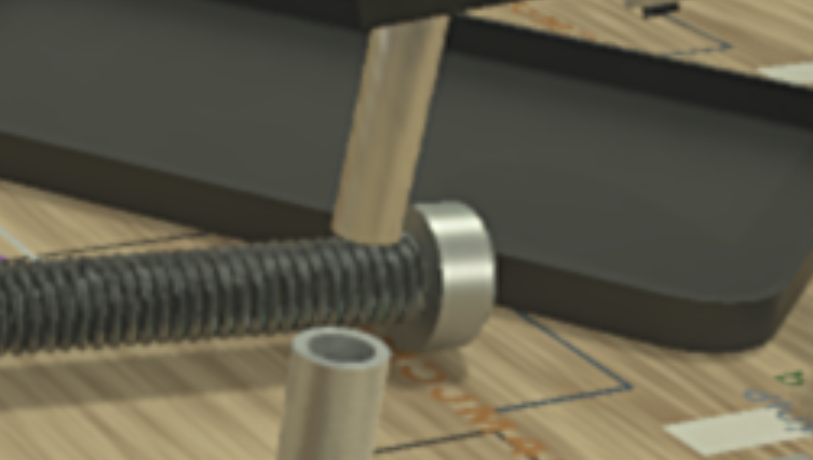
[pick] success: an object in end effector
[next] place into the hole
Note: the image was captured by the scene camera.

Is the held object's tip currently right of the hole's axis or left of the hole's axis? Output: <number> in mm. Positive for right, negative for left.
0.8

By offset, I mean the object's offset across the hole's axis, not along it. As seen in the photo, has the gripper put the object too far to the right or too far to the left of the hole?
It has put it too far to the right.

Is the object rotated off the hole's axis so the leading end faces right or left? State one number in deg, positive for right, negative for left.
-3

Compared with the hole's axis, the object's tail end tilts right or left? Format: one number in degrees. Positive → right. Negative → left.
3

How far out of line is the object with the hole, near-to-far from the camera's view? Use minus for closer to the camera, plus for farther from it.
+3.4 mm

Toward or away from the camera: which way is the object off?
Away from the camera
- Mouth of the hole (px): [341, 348]
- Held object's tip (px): [365, 231]
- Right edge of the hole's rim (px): [376, 353]
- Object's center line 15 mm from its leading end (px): [386, 134]
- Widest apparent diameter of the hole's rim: 70 px
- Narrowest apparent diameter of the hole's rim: 28 px
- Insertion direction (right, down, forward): [-0.06, 0.84, 0.54]
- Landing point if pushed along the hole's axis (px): [348, 339]
